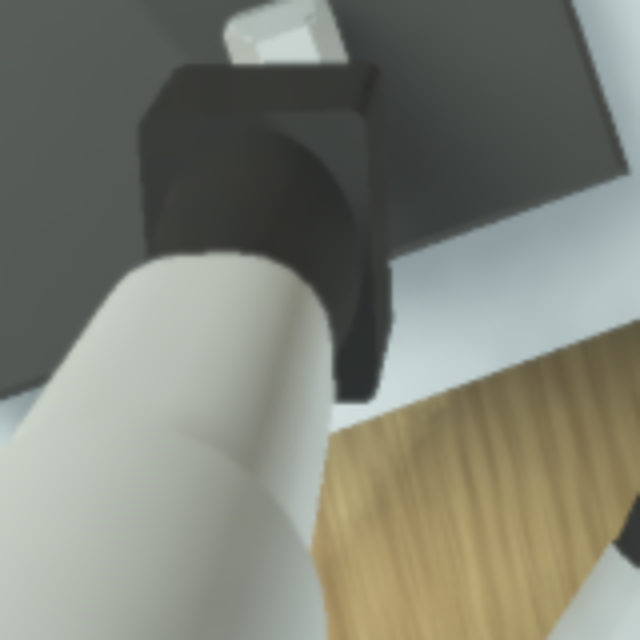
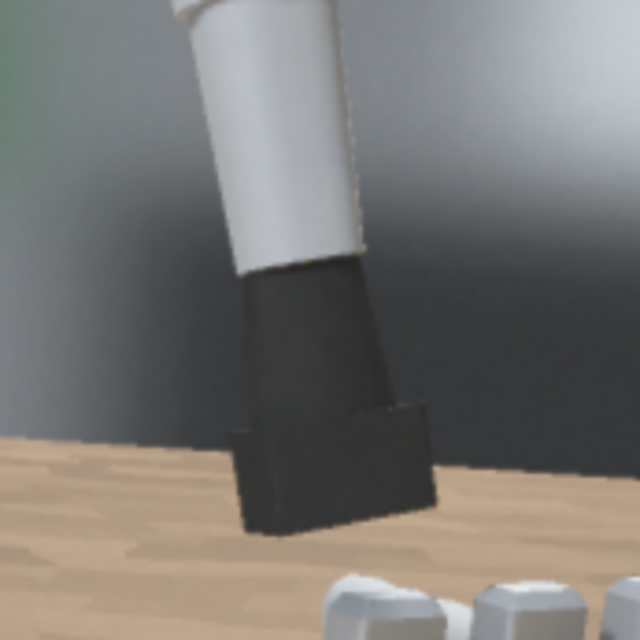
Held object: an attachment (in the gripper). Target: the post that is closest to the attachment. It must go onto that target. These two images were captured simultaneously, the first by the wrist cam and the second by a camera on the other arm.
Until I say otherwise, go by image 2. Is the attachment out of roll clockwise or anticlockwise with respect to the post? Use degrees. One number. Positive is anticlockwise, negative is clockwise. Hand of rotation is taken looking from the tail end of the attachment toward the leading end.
-16.7
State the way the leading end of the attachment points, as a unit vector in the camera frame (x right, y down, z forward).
[0.17, 0.97, 0.16]
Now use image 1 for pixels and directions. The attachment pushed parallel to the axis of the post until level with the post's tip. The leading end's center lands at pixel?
(281, 188)
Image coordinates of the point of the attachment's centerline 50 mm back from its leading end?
(147, 545)
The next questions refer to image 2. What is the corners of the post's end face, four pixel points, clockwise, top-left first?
(340, 591), (410, 587), (438, 597), (368, 601)
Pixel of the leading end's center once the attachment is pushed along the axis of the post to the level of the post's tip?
(332, 589)
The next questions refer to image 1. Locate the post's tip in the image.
(302, 95)
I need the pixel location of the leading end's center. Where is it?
(283, 200)
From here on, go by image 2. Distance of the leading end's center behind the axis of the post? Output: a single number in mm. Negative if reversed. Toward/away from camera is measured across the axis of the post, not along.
-0.9
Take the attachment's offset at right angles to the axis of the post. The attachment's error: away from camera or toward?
Toward the camera.
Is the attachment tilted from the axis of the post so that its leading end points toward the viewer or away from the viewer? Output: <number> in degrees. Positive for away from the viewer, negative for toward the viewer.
-3.4
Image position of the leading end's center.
(339, 520)
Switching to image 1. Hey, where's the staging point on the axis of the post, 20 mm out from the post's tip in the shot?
(311, 116)
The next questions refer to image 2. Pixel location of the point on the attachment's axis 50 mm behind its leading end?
(271, 73)
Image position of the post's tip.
(389, 594)
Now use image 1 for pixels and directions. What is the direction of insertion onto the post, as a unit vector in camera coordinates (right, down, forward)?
[-0.14, -0.02, 0.99]
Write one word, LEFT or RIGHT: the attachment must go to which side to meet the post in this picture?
RIGHT
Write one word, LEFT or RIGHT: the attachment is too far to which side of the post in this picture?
LEFT
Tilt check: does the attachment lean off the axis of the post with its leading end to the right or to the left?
Right
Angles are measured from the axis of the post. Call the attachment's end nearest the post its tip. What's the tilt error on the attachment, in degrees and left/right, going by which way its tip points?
8.3° right
